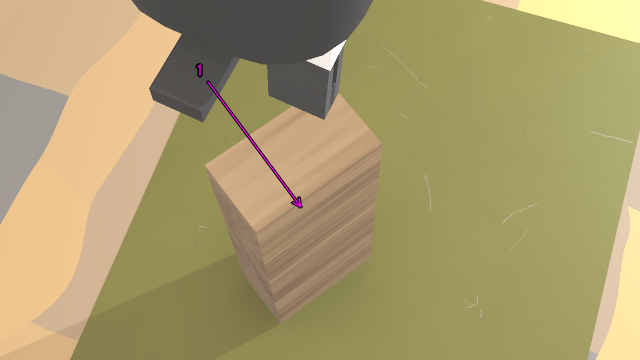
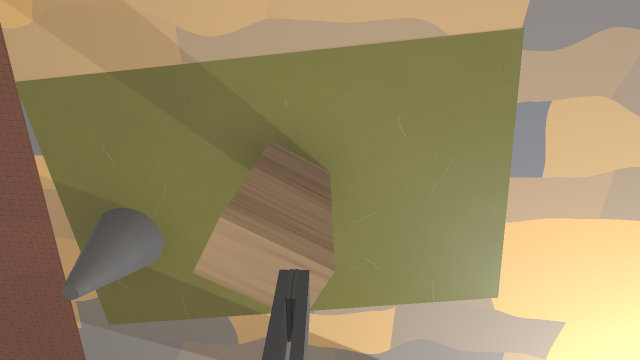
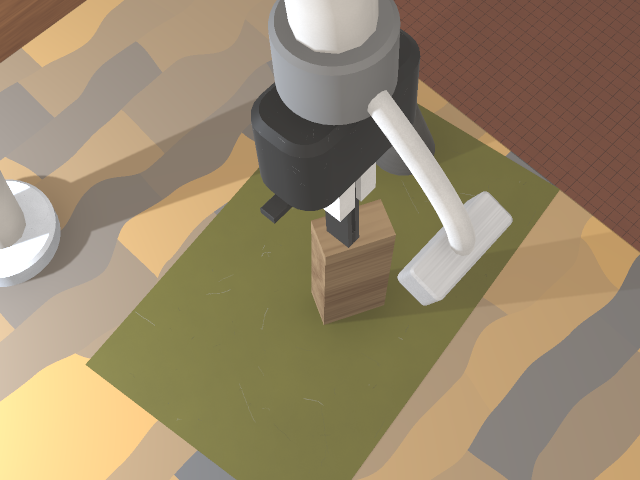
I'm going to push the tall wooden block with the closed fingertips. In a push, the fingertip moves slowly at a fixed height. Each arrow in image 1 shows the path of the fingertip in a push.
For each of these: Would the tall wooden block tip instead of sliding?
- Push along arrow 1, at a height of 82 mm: Yes
